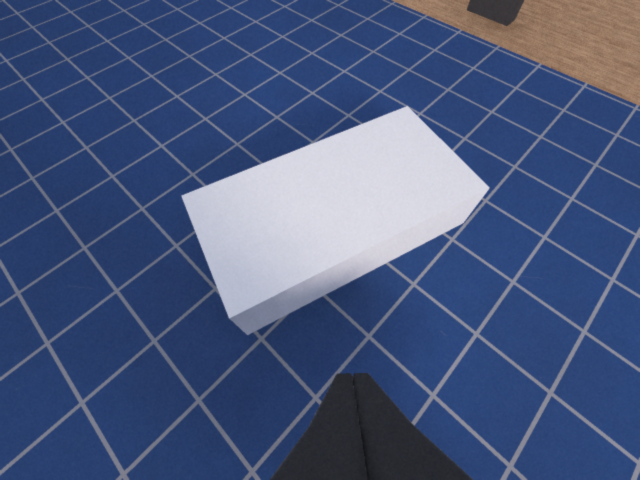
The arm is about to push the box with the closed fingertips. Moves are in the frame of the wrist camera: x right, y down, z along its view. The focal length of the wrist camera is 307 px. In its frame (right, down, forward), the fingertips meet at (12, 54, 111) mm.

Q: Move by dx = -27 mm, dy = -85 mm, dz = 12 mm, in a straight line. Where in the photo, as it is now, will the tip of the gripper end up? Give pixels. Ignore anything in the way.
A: (282, 161)

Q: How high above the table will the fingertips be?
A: 46 mm

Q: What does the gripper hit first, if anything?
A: The box
